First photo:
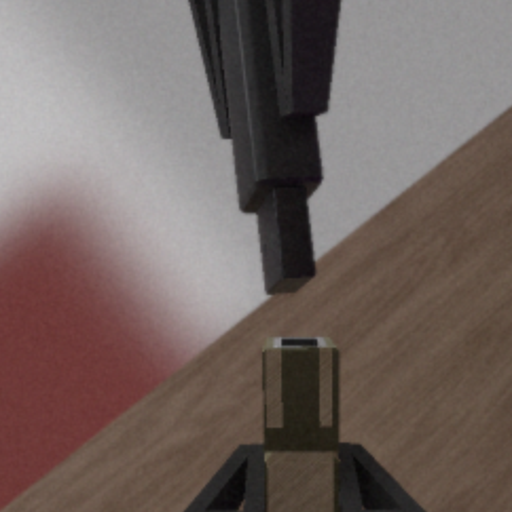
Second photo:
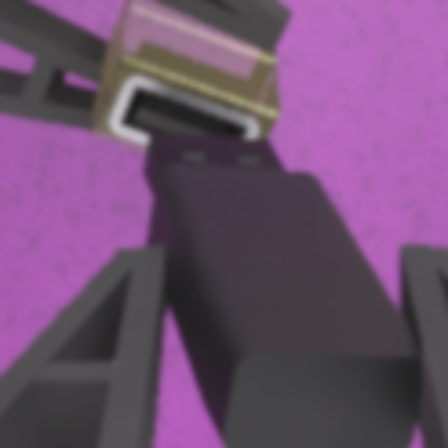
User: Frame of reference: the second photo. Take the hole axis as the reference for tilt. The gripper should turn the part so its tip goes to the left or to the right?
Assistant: So the tip goes to the right.
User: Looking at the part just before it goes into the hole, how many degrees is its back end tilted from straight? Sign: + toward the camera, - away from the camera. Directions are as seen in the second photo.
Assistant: +2°
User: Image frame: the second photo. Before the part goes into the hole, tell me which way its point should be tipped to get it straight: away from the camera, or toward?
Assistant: Toward
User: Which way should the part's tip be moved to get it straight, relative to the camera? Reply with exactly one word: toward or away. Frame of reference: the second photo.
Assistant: toward
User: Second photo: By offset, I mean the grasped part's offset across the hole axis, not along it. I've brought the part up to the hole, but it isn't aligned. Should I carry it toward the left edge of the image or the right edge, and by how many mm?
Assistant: The left edge, 2.3 mm
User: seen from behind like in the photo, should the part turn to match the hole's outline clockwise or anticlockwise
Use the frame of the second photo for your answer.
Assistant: clockwise
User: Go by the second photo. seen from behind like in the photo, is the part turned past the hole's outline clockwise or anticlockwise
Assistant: anticlockwise
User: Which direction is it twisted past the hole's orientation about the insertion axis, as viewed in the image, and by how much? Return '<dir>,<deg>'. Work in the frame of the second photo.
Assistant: counterclockwise,13
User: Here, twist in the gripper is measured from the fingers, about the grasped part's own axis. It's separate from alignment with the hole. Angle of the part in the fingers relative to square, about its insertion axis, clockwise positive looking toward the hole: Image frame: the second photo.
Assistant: +10°
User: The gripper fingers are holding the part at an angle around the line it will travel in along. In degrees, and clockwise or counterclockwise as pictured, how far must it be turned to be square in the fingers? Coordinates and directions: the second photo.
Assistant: 10 degrees, counterclockwise
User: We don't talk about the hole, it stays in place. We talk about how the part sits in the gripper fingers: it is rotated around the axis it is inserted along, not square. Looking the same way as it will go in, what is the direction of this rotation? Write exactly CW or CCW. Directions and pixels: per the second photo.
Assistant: CW
